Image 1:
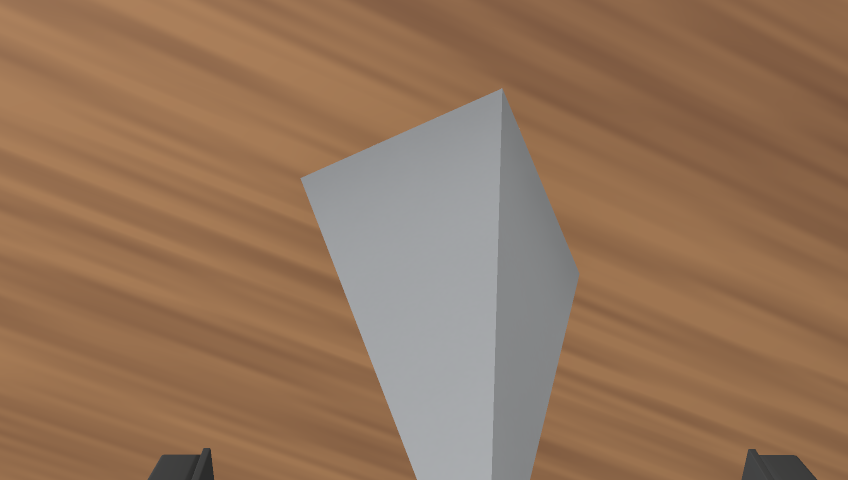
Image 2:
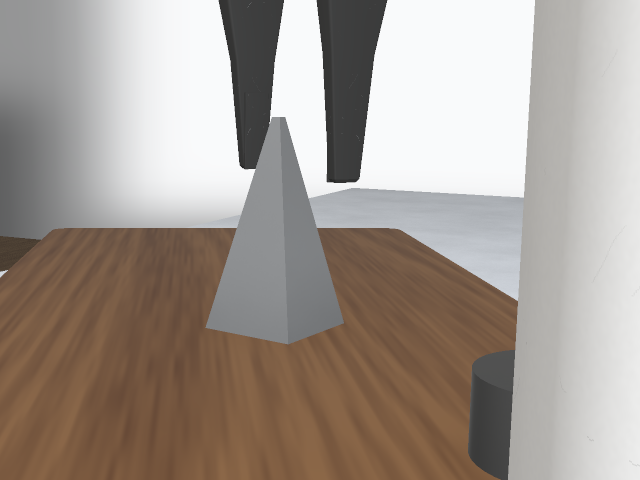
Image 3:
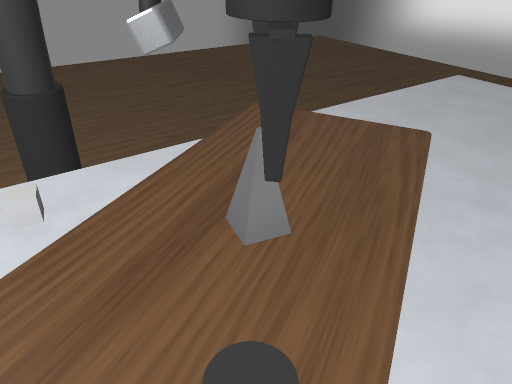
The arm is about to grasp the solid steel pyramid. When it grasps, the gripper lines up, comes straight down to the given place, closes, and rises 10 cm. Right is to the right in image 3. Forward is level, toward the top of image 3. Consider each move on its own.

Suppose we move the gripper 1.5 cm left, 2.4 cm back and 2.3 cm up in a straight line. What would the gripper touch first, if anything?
Nothing

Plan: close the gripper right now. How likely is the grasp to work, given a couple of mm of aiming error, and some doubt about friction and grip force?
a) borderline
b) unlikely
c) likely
a

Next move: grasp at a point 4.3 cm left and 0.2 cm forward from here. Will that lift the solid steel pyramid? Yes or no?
No

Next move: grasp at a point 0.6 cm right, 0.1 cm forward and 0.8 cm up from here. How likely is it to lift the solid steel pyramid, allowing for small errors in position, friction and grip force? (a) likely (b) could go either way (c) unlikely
c
